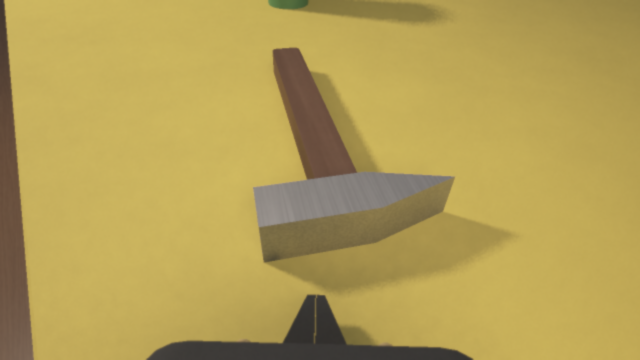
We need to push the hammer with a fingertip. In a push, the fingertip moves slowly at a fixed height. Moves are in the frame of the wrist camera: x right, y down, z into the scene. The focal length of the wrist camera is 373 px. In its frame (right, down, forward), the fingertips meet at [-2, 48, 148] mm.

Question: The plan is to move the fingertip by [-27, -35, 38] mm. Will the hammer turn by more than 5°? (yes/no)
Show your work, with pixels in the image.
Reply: The push goes from [315, 300] to [262, 206].
In the image, it goes mostly up.
The center of mass is at [334, 198].
The push's line passes left of the center of mass.
Pushing up, left of the center of mass, turns it clockwise.
Answer: yes
